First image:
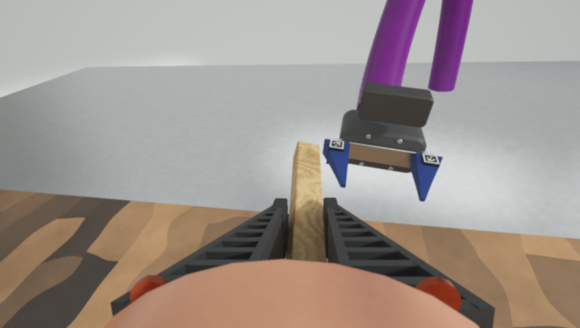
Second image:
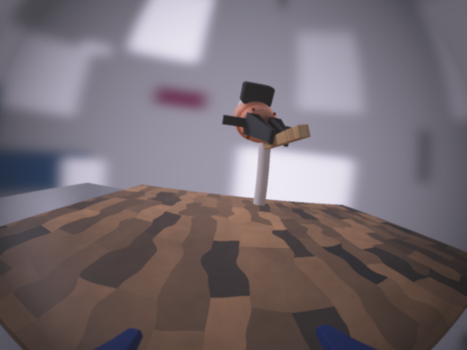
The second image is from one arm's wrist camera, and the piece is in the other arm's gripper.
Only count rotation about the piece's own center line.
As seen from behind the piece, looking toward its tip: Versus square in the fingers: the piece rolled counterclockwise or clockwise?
Clockwise
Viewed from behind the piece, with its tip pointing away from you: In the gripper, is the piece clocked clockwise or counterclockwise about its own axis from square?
Clockwise
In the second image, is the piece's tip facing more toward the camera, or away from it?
Toward
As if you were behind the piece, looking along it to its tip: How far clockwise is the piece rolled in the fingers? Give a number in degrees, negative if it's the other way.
16
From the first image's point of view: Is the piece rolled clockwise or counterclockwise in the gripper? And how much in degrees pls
Clockwise, 16 degrees
